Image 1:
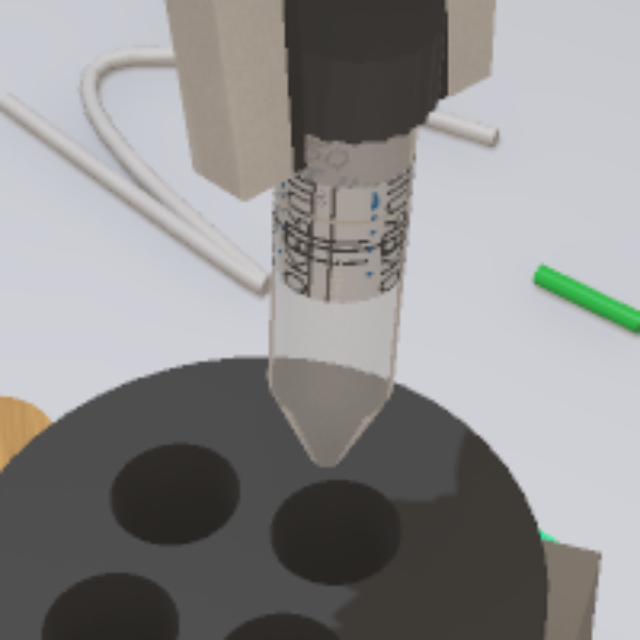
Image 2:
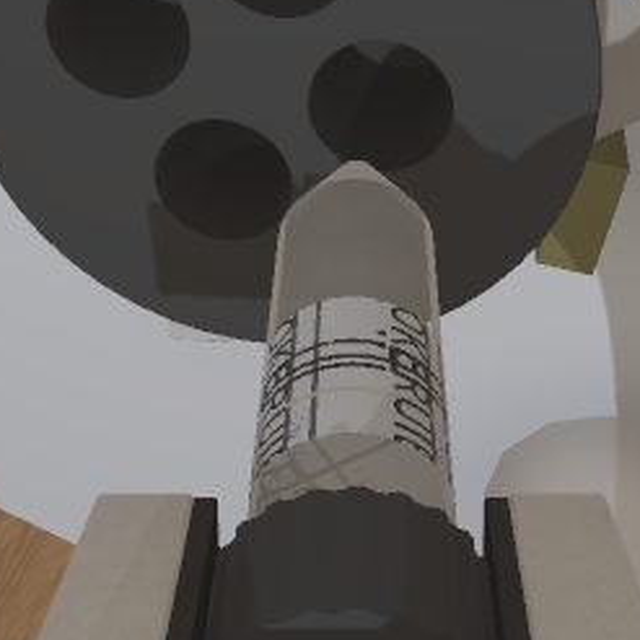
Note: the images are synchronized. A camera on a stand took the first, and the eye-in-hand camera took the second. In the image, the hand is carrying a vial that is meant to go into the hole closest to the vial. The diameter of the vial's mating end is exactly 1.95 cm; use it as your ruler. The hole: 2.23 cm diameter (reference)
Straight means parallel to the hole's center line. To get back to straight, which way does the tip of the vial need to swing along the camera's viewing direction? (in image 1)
Away from the camera
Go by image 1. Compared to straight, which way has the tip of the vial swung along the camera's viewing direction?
Toward the camera
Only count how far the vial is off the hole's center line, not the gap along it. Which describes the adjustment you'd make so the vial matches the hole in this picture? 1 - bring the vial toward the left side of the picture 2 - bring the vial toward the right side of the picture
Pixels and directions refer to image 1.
2
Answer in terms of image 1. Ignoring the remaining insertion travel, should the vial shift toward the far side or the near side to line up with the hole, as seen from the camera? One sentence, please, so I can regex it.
It should shift toward the far side.
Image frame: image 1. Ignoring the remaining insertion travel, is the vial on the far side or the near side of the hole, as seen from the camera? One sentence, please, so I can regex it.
It is on the near side.
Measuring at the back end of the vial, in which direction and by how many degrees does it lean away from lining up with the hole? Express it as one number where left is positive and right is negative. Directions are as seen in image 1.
-5°
